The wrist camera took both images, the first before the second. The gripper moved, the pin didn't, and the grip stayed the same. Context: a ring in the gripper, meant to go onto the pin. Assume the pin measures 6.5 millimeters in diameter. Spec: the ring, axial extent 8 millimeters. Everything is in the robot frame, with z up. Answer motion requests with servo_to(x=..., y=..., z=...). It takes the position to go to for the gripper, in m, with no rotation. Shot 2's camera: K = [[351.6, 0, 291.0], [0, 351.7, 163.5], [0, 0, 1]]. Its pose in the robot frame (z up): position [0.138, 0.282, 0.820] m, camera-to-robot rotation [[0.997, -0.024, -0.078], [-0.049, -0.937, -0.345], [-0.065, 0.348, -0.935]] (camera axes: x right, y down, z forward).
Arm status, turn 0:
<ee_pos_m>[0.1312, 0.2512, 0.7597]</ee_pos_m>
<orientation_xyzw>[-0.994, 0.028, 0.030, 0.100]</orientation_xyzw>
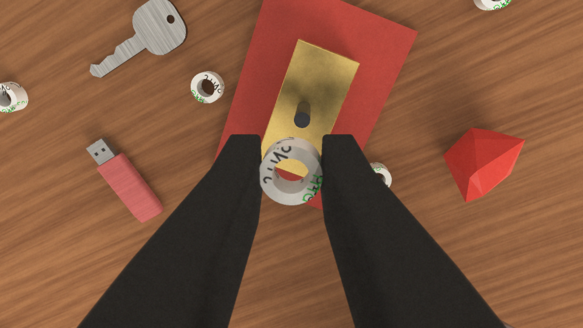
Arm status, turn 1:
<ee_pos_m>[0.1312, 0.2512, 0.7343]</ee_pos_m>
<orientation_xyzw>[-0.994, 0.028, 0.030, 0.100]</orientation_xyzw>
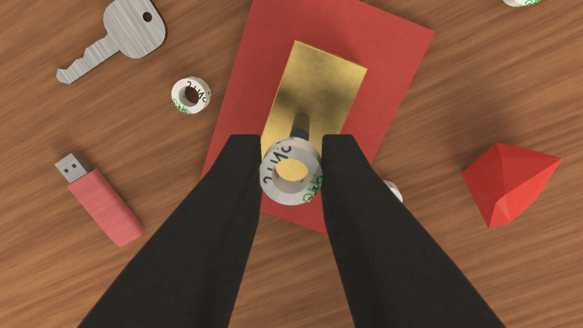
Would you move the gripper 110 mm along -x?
servo_to(x=0.0212, y=0.2512, z=0.7343)

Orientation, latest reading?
[-0.994, 0.028, 0.030, 0.100]

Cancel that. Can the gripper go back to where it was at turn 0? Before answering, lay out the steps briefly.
Now at [0.1312, 0.2512, 0.7343]
Move by [0.0000, 0.0000, 0.0254]
x: 0.1312 + 0.0000 = 0.1312
y: 0.2512 + 0.0000 = 0.2512
z: 0.7343 + 0.0254 = 0.7597
Final answer: servo_to(x=0.1312, y=0.2512, z=0.7597)
